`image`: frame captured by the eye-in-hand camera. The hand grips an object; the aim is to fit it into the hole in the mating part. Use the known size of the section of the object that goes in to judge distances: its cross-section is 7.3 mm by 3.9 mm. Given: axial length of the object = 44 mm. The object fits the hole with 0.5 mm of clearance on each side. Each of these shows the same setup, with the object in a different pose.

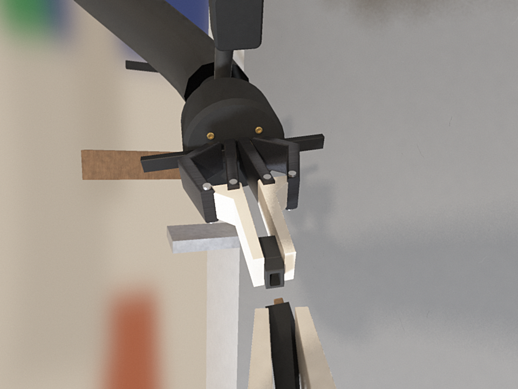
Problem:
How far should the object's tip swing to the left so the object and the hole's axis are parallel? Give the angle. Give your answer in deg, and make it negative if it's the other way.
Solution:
6

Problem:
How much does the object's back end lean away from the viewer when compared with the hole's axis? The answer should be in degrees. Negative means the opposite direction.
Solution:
-6

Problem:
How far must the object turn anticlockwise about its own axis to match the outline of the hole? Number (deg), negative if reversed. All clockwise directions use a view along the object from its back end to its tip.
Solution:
-13

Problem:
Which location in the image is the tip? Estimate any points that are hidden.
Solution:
[279, 303]

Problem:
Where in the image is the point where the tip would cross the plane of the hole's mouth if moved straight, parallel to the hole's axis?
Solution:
[275, 284]

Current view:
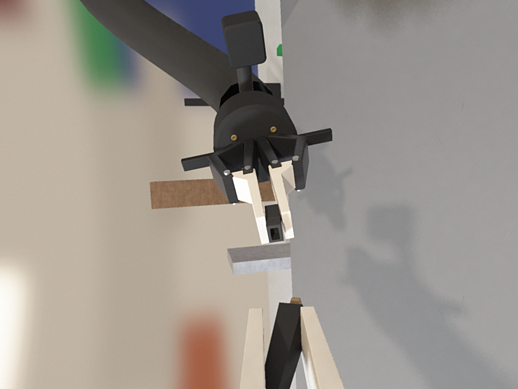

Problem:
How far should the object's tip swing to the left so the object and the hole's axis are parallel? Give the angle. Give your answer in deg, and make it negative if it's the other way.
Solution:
20

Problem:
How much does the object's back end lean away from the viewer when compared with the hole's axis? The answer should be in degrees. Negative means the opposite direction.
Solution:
2

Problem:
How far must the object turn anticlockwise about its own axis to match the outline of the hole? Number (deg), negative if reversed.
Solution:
-5

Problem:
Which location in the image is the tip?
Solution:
[297, 303]

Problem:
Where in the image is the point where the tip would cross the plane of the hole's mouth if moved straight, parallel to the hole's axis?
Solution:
[286, 232]

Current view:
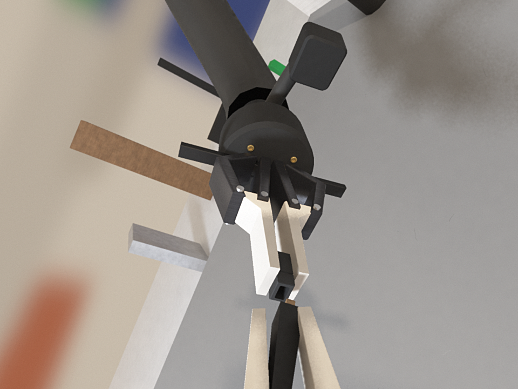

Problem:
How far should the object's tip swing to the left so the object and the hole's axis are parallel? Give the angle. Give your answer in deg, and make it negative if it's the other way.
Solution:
11

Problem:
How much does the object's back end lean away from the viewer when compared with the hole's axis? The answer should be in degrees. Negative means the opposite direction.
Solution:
-3

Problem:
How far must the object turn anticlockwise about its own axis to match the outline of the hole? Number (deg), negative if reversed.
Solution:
-5

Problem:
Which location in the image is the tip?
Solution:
[288, 305]

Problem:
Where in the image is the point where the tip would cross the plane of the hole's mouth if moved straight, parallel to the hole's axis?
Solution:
[286, 285]

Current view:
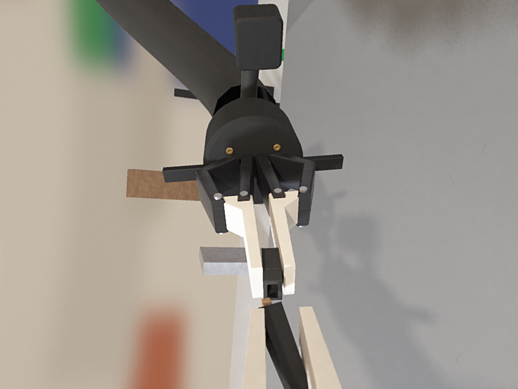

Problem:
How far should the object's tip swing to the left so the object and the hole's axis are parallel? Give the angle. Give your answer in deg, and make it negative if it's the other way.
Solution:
-16

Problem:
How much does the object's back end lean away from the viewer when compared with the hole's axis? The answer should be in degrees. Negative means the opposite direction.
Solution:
5

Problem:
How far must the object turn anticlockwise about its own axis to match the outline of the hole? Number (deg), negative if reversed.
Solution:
0

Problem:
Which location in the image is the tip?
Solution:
[265, 303]

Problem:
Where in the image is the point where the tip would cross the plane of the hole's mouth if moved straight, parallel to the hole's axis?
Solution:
[264, 292]

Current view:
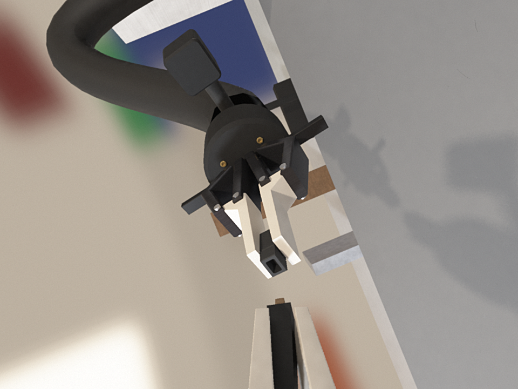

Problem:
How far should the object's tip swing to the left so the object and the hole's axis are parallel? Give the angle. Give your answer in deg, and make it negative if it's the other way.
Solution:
1

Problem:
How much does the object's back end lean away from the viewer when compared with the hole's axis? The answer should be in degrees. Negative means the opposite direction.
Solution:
1

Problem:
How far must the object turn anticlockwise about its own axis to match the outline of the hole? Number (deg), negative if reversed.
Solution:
20

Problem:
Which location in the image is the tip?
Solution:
[280, 303]

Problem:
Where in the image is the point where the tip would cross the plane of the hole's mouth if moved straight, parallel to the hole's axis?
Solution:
[278, 270]

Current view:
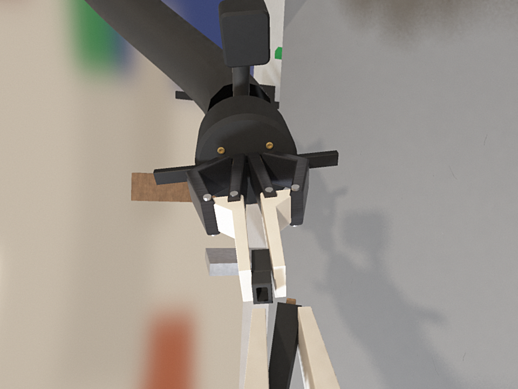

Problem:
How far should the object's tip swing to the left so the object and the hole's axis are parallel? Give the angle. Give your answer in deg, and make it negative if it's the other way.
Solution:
13

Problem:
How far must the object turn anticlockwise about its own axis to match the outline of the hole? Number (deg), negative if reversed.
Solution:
2

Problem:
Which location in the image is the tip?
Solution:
[291, 304]

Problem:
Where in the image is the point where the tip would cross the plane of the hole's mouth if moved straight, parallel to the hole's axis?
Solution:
[290, 301]

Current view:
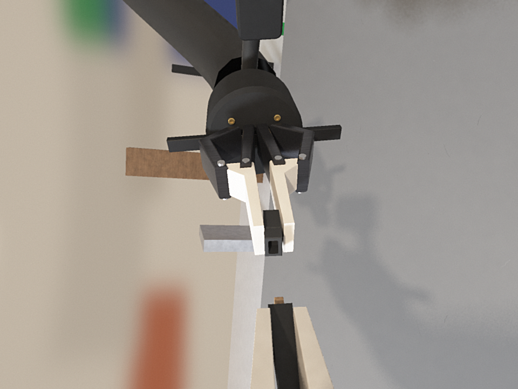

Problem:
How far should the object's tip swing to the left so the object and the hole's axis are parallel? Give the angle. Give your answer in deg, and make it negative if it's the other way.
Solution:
-1

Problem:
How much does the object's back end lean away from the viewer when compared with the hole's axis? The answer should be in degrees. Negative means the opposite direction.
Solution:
0

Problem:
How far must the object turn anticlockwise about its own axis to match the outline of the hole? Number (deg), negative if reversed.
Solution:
0

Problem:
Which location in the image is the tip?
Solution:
[278, 302]

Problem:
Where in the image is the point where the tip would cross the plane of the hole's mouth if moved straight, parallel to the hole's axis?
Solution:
[275, 260]

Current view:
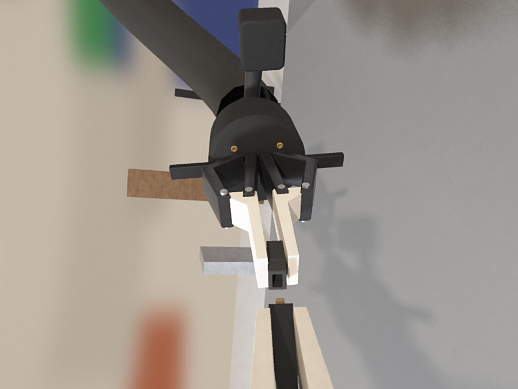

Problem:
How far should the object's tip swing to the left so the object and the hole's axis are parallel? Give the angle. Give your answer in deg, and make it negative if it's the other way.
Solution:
0

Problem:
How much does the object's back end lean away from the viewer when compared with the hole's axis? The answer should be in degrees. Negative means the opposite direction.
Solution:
0

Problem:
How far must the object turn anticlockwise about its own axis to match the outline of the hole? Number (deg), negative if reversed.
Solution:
0

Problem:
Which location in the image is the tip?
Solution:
[279, 303]

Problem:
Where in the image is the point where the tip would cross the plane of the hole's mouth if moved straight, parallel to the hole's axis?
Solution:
[277, 280]
